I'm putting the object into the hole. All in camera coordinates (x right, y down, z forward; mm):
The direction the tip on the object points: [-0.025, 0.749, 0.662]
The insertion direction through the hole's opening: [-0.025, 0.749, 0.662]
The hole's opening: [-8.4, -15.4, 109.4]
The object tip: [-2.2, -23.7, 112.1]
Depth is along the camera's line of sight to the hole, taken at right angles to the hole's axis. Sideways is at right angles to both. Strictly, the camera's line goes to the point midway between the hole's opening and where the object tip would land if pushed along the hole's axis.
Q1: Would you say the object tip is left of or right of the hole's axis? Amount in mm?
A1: 6.4 mm right
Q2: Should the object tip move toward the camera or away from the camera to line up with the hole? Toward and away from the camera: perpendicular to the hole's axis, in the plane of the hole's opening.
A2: toward
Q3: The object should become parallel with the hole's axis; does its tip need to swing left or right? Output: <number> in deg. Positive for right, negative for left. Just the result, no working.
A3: 0.0
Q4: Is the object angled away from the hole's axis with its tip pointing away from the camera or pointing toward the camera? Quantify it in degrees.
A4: 0.0°
